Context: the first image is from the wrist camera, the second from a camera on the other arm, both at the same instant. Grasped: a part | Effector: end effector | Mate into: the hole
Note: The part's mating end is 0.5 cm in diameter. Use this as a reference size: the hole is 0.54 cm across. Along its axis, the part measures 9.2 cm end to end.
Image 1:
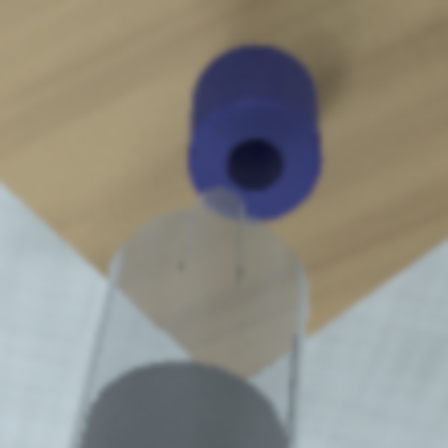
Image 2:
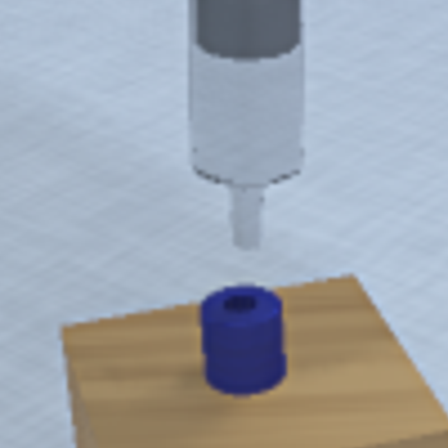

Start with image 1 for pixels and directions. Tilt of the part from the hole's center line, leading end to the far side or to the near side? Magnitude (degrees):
1 degree to the near side
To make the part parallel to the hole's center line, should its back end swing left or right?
right
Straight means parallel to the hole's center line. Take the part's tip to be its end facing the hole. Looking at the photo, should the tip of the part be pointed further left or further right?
It should be pointed further left.
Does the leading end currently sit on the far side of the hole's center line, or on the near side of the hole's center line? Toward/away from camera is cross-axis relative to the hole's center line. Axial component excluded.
near side
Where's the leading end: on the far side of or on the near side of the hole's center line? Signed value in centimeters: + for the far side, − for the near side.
-0.21
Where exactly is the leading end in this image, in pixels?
[220, 208]
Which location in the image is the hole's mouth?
[254, 165]
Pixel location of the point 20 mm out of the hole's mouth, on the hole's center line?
[256, 285]
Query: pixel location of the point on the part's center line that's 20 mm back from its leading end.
[198, 349]
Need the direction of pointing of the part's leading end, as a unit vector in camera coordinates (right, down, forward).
[0.12, -0.68, 0.72]
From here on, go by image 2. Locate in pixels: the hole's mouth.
[240, 303]
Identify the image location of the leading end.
[246, 243]
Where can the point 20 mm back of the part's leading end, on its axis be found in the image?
[247, 114]
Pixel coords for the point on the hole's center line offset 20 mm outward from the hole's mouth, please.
[230, 180]
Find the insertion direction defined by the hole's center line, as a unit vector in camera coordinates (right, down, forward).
[0.07, 0.89, 0.44]
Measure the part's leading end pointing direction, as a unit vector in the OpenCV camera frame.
[0.00, 0.89, 0.46]
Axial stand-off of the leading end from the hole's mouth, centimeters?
1.15 cm
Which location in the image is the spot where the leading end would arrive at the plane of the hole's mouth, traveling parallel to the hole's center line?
[252, 313]
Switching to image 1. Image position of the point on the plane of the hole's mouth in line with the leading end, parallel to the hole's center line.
[221, 144]
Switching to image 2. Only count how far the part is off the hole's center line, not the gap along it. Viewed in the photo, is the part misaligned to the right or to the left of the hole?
Right
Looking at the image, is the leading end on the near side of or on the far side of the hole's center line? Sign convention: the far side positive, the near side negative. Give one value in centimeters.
-0.33
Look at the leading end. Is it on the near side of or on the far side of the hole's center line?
near side
